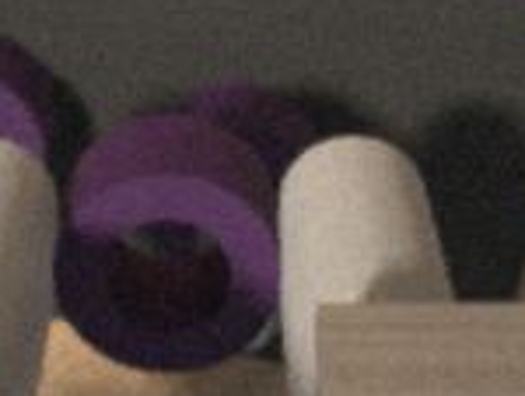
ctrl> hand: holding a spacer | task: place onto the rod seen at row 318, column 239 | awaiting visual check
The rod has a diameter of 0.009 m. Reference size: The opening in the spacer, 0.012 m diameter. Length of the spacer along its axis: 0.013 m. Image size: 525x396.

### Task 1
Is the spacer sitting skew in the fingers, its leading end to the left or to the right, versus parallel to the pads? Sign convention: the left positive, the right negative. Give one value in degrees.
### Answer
0
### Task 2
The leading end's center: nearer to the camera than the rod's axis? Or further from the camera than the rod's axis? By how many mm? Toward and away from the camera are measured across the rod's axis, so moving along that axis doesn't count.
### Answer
12.7 mm nearer
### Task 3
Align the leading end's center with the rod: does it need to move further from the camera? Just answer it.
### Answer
Yes
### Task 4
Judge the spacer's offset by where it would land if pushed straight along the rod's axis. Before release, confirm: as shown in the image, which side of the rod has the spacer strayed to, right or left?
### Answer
Left
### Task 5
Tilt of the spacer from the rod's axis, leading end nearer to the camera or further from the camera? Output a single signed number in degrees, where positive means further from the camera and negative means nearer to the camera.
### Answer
0
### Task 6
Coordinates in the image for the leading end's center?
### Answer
[171, 209]
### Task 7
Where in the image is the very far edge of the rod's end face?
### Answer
[238, 348]
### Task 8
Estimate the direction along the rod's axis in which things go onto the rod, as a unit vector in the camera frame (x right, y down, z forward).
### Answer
[0.00, -0.38, 0.92]
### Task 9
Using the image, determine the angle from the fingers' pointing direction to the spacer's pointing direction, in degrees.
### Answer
0
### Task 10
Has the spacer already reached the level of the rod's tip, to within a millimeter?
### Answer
Yes
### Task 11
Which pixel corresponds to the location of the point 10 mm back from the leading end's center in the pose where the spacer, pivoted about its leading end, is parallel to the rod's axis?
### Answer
[168, 259]
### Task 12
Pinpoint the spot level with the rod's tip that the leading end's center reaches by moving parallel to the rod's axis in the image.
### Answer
[171, 208]
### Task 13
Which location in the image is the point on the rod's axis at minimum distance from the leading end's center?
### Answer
[239, 319]
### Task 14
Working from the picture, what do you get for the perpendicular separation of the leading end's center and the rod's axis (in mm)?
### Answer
14.5
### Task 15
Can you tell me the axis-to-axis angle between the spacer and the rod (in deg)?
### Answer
0
